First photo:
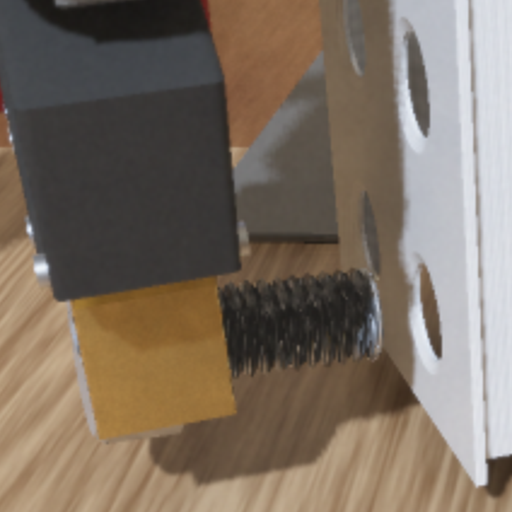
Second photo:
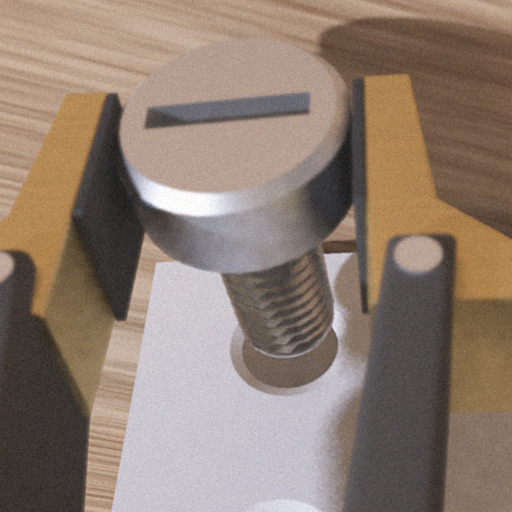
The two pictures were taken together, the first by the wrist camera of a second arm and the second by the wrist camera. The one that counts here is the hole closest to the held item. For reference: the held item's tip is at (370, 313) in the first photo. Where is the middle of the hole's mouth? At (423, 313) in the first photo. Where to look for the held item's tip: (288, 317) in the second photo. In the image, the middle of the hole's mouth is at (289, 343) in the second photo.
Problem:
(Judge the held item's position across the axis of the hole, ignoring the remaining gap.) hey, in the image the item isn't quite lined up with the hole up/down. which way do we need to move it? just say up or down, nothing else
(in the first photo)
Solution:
down
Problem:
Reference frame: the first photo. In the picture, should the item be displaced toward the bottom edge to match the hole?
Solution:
Yes
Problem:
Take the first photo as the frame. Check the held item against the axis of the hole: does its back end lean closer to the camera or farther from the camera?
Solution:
closer
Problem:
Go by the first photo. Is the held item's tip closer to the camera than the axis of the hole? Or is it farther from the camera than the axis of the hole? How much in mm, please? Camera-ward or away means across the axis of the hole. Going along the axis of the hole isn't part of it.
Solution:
0 mm
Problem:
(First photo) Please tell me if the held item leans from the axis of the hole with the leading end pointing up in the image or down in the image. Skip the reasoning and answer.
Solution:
down
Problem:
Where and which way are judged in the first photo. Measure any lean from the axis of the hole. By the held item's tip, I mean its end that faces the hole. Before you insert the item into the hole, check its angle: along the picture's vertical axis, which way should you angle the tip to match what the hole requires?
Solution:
Up
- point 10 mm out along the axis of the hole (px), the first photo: (365, 322)
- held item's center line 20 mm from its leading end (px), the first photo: (251, 328)
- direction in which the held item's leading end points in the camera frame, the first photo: [0.93, -0.16, 0.33]
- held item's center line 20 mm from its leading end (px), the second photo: (266, 244)
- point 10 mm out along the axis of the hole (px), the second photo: (281, 308)
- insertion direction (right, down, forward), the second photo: [0.13, 0.67, 0.73]
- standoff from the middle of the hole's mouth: 9 mm
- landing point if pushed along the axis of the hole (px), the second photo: (294, 347)
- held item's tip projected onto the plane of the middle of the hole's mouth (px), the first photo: (421, 305)
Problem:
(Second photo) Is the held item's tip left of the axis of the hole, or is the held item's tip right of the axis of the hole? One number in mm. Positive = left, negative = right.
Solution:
-1
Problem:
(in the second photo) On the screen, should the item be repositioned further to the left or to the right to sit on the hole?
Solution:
It should be repositioned further to the left.
